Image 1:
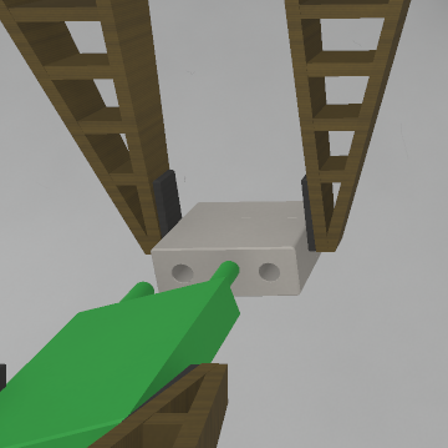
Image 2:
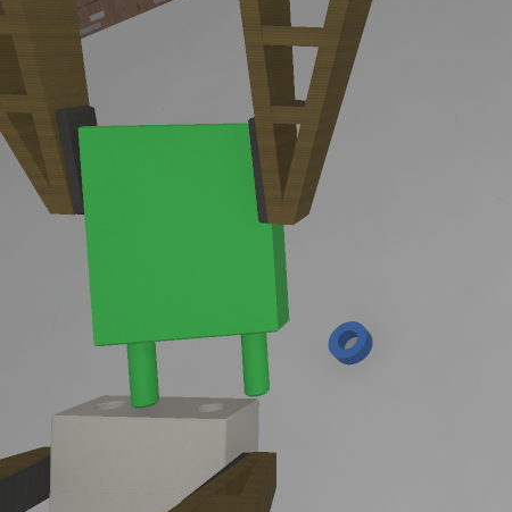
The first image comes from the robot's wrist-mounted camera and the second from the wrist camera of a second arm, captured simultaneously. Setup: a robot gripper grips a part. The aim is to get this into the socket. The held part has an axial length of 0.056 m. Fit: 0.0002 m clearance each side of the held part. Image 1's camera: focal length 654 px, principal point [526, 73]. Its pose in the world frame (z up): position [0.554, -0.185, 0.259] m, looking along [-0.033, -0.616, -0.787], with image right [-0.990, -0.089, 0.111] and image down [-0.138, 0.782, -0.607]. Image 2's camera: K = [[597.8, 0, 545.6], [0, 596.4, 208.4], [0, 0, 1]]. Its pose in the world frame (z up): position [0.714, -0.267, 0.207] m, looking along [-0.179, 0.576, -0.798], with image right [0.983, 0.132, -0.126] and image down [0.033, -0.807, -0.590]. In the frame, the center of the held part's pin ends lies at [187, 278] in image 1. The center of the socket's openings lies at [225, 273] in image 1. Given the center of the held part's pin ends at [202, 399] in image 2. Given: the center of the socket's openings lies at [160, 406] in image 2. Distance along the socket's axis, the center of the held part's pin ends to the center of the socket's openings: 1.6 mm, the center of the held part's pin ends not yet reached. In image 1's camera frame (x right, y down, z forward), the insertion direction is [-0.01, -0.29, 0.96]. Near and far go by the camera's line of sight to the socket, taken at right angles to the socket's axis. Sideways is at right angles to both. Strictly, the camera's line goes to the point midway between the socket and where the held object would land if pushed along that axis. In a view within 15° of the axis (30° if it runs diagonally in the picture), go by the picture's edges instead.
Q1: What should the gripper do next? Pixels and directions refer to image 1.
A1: Tilt the part's tail end 4° away from the viewer, pivoting on its leading end. Roll it 12° clockwise, as seen from its tail end. Move the part 6.4 mm to the right and 5.7 mm toward the viewer. Then guide it straight in.
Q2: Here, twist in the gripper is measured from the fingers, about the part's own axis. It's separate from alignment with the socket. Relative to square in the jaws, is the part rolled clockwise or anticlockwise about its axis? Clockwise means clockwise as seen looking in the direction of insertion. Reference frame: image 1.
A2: Anticlockwise
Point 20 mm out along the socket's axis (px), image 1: [186, 326]
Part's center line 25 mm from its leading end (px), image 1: [135, 344]
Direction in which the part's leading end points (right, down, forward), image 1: [-0.07, -0.24, 0.97]
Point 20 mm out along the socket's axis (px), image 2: [162, 309]
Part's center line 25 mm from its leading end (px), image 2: [194, 279]
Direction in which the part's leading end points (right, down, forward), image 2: [0.04, 1.00, 0.04]
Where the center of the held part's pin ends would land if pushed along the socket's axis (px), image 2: [202, 406]
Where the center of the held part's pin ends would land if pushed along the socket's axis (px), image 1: [191, 274]
